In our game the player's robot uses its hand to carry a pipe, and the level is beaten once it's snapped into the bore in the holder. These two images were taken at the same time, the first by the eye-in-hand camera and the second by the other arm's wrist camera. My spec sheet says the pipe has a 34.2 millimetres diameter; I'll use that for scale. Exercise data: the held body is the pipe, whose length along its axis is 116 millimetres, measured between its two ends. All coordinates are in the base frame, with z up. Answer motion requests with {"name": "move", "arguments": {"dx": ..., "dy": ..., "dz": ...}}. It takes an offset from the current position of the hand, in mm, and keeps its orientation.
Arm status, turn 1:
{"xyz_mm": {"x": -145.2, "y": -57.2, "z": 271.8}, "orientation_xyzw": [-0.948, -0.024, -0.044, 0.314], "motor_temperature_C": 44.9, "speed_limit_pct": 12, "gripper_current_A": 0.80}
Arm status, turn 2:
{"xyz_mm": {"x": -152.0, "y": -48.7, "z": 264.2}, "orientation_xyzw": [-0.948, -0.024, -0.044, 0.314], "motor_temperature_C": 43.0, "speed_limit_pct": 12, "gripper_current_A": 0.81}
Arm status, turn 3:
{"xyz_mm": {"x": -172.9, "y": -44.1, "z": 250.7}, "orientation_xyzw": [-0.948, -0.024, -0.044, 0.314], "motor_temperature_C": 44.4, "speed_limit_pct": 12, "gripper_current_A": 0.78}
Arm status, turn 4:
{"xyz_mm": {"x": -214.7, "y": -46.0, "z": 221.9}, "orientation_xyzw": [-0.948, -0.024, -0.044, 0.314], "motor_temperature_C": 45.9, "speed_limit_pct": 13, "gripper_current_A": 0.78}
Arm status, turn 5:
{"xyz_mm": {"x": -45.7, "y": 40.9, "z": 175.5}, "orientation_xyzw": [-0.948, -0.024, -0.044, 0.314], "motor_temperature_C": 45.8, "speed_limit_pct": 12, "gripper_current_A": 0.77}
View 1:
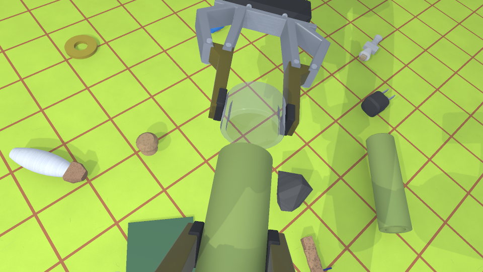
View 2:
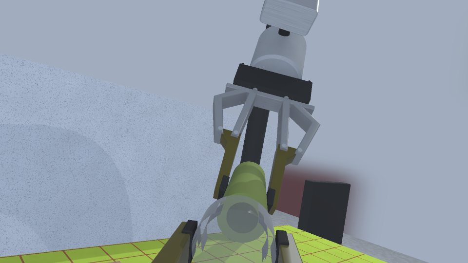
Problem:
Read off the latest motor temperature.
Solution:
45.8 C
